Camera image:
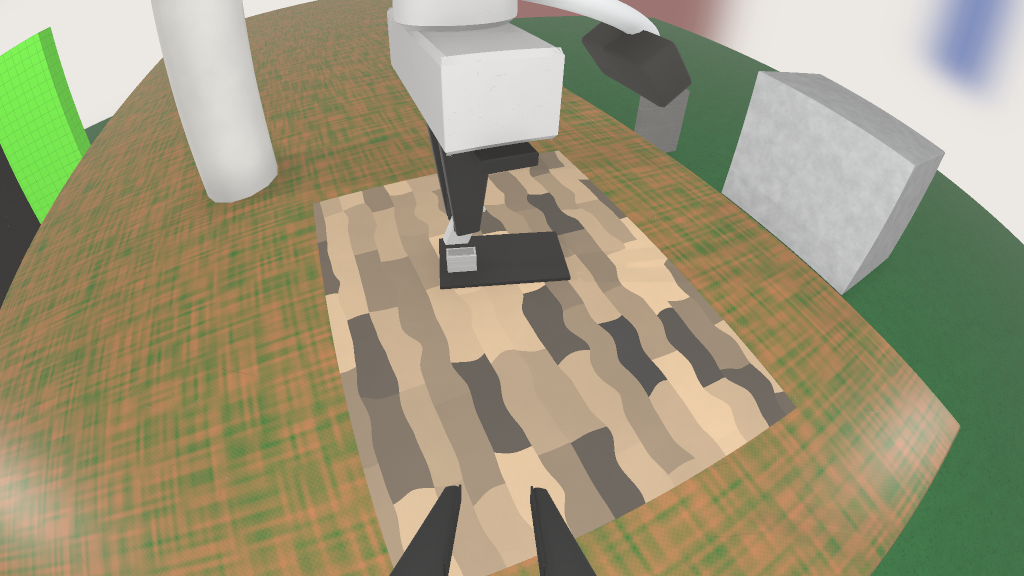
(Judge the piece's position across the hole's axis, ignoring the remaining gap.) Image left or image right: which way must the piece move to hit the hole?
Image right
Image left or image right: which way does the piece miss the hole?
Image left
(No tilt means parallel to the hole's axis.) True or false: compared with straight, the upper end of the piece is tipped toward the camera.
True
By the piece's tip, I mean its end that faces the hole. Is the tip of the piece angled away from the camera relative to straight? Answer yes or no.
yes
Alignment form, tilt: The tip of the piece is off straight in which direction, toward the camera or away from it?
The tip is off straight by 7° away from the camera.
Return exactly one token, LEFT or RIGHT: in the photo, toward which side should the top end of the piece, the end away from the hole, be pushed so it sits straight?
LEFT
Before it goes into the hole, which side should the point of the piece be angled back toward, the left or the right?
It should be angled back toward the right.
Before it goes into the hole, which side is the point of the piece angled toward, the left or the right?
It's angled toward the left.
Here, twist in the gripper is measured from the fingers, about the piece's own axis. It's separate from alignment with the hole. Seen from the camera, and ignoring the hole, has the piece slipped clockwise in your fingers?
No
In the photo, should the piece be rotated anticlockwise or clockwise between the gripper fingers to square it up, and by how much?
It should be rotated 7° clockwise between the fingers.
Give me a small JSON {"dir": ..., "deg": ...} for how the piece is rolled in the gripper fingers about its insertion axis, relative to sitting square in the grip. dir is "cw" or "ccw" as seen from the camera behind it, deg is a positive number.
{"dir": "ccw", "deg": 7}
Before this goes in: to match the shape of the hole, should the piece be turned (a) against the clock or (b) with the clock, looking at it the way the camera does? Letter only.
b
